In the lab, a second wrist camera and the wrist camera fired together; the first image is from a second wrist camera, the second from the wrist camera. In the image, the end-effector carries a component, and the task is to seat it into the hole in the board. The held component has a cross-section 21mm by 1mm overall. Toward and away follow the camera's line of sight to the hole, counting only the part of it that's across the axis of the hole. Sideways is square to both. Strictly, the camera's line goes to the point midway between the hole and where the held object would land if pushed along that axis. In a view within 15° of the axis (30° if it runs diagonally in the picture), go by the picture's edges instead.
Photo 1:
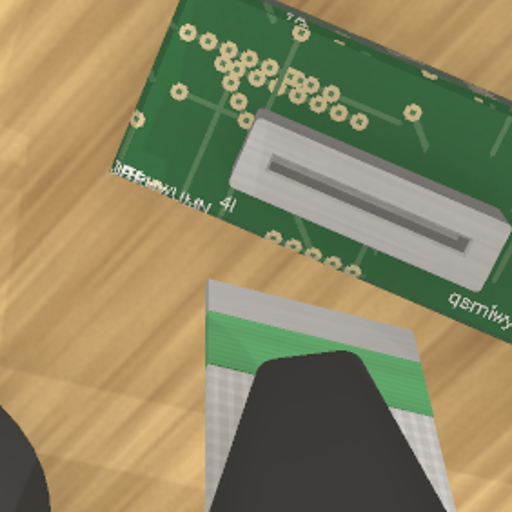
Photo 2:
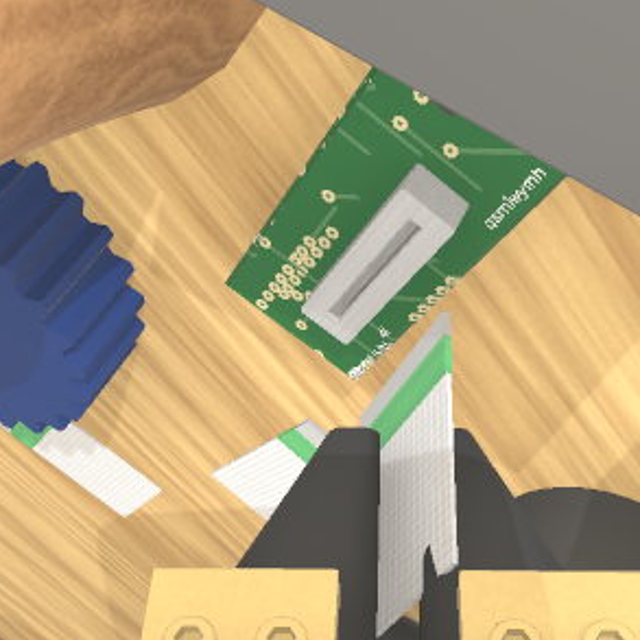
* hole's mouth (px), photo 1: (369, 205)
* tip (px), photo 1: (311, 308)
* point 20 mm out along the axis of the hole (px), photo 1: (388, 283)
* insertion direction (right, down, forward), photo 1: [0.09, -0.17, 0.98]
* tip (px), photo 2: (402, 367)
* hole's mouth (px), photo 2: (371, 274)
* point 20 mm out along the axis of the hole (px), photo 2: (302, 384)
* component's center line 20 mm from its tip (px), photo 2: (401, 494)
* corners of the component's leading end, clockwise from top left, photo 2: (443, 310), (450, 313), (366, 418), (359, 416)
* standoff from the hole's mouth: 7.1 mm
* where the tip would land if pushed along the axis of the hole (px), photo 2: (423, 330)
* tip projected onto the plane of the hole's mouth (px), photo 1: (309, 279)

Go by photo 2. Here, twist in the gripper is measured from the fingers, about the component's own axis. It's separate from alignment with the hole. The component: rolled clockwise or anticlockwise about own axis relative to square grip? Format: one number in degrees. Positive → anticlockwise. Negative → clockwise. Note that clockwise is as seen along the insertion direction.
-29

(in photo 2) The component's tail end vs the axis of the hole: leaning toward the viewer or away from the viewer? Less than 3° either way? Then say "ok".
toward

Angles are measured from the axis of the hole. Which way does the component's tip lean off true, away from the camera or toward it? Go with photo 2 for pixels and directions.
Away

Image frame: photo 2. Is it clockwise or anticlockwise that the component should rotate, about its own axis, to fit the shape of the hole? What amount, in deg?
3° clockwise

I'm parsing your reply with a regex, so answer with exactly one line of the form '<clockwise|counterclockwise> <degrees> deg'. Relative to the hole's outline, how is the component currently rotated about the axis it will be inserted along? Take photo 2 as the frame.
counterclockwise 3 deg

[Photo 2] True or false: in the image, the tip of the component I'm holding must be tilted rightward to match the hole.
True

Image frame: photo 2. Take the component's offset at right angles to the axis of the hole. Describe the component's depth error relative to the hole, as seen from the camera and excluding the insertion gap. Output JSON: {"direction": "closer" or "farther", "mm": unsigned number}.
{"direction": "farther", "mm": 3.8}

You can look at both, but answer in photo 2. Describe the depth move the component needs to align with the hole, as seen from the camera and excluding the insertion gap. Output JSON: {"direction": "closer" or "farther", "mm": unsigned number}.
{"direction": "closer", "mm": 3.8}

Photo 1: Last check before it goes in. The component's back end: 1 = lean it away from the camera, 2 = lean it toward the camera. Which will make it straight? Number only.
2
